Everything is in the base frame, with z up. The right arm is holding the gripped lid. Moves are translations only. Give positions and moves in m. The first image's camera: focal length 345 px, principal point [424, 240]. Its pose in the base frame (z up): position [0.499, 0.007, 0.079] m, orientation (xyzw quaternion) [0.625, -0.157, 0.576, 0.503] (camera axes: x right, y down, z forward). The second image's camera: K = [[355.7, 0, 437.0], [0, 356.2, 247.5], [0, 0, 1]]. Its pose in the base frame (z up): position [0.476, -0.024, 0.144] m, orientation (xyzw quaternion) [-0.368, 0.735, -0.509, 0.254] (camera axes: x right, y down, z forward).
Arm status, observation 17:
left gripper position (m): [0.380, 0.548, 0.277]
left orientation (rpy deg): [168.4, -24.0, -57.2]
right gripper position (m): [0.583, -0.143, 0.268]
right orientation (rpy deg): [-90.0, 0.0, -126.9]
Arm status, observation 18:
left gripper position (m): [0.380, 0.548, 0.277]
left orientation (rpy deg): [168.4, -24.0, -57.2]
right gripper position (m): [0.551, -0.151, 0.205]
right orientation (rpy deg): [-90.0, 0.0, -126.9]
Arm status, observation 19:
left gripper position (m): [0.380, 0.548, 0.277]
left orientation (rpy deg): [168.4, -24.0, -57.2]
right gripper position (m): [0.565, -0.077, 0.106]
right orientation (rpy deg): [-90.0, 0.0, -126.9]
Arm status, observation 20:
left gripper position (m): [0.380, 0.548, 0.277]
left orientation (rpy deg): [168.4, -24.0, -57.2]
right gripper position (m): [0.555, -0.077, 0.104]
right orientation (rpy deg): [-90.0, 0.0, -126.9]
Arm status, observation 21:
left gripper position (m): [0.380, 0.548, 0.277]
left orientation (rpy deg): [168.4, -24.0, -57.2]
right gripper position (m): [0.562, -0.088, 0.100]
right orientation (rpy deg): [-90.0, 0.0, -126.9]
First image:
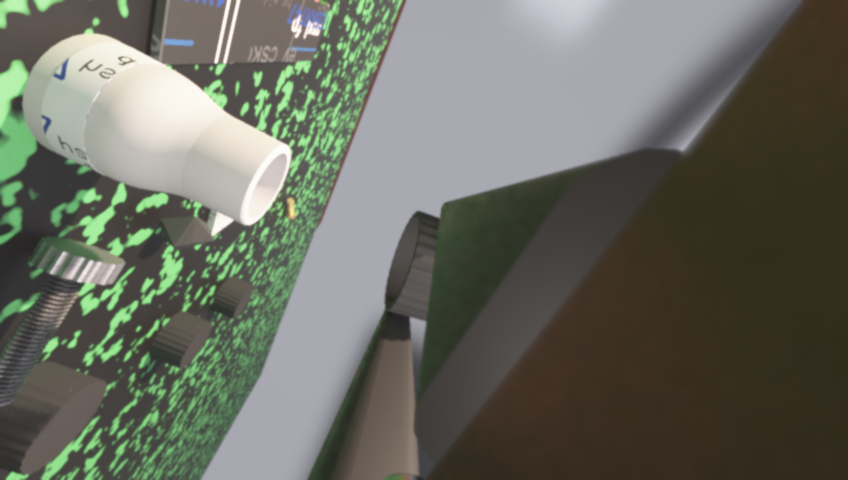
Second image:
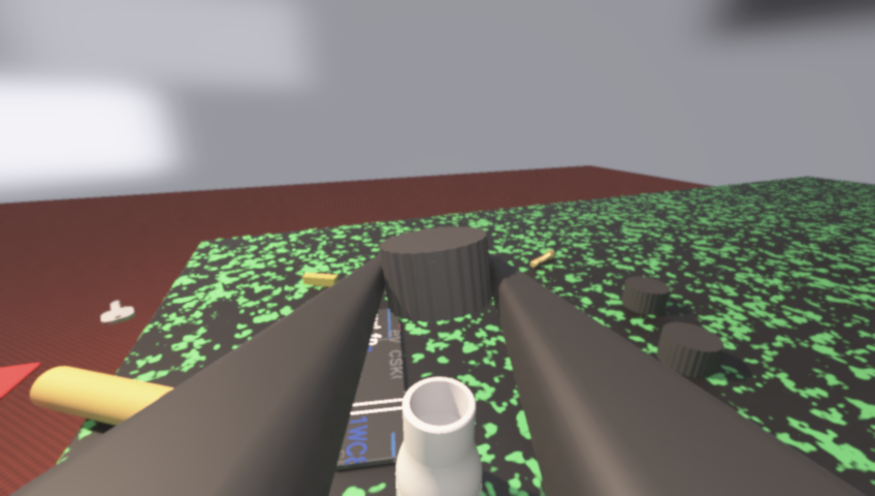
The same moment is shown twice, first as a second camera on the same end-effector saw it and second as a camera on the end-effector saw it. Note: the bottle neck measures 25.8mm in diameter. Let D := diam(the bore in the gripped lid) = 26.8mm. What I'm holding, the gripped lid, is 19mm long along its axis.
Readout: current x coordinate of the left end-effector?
0.380 m

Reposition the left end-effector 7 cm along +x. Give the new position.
[0.450, 0.548, 0.277]

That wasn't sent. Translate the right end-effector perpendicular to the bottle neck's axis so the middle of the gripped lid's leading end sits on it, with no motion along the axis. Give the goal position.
[0.566, -0.091, 0.100]

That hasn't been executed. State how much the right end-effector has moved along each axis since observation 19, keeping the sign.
[-0.003, -0.011, -0.006]
